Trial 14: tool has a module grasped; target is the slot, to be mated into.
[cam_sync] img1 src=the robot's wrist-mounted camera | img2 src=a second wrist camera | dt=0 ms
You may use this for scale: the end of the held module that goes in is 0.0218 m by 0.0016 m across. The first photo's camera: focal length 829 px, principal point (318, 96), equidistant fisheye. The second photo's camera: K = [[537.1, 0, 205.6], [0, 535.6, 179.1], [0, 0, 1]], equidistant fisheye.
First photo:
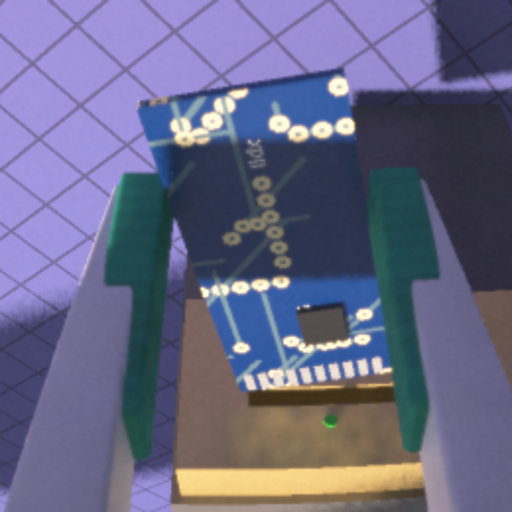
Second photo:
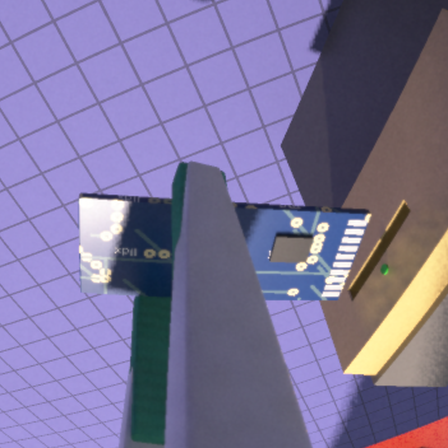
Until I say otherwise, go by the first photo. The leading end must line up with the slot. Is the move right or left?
Right
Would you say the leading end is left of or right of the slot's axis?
Left
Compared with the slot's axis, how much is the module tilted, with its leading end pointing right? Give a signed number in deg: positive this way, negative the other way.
11
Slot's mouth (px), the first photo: (328, 395)
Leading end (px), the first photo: (316, 378)
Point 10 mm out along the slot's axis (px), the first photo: (331, 355)
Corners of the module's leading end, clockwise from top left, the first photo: (241, 383), (391, 363), (393, 372), (241, 392)
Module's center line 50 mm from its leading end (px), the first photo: (240, 91)
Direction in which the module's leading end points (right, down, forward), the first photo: [0.15, 0.81, 0.57]
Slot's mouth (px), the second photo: (377, 253)
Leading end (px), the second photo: (353, 257)
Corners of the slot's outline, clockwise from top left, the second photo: (403, 201), (409, 211), (352, 300), (348, 290)
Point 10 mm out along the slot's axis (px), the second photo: (333, 245)
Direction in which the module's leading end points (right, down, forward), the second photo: [0.99, 0.06, 0.14]
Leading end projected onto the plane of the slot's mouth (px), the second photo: (372, 260)
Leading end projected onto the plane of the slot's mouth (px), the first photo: (315, 396)
